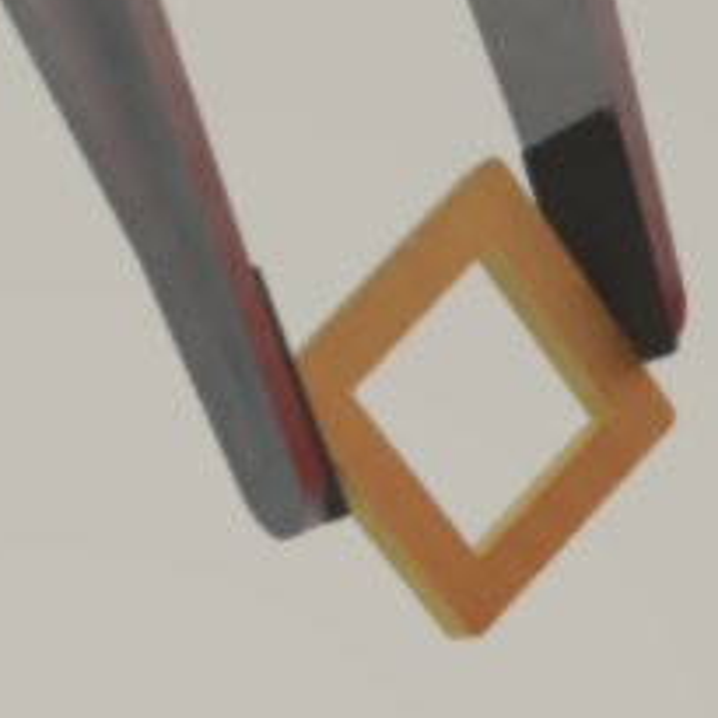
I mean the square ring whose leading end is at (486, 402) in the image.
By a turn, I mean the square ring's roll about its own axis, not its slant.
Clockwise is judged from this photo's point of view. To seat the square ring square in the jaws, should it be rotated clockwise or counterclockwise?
clockwise

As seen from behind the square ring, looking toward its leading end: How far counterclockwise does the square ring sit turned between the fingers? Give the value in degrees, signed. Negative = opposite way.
-19.4
